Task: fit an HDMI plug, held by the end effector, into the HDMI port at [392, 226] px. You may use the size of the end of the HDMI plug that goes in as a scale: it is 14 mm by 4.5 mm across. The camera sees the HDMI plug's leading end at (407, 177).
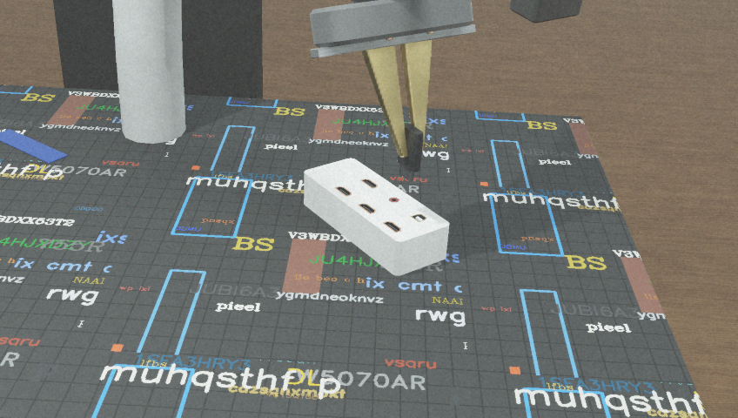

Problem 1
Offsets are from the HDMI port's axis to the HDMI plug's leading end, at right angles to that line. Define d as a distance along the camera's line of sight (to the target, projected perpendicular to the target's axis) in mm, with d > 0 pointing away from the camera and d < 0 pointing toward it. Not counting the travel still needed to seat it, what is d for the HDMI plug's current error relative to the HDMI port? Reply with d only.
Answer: 6
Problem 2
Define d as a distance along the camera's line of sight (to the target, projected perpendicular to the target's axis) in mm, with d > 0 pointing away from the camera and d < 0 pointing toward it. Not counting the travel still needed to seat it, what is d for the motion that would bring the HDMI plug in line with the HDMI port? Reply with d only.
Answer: -6
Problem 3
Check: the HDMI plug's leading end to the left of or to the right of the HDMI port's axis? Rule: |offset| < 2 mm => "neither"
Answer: right
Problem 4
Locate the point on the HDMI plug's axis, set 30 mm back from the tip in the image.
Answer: (411, 139)
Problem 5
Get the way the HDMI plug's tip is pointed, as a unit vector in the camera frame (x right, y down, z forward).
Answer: [-0.08, 0.87, 0.48]
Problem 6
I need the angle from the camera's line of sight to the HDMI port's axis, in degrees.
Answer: 59°
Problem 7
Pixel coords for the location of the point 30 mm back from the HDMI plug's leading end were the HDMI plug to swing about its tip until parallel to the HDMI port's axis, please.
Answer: (410, 139)
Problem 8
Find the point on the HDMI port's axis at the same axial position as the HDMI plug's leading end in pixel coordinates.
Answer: (395, 181)
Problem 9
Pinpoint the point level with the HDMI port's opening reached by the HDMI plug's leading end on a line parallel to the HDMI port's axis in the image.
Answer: (403, 222)
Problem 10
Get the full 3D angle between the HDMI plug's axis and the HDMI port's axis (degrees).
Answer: 2°
